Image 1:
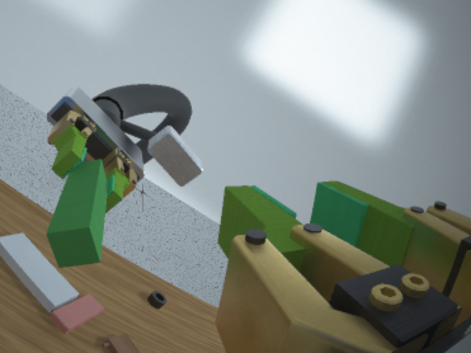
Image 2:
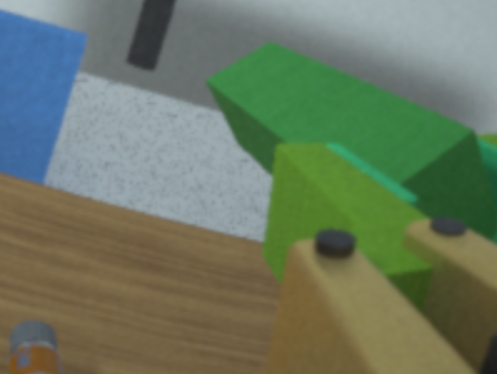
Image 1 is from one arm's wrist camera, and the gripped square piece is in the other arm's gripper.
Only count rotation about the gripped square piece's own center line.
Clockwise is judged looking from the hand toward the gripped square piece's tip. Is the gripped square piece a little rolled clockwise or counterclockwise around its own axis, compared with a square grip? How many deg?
Counterclockwise, 31 deg
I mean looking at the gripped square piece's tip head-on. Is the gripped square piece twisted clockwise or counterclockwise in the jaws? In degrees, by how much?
Clockwise, 31 deg
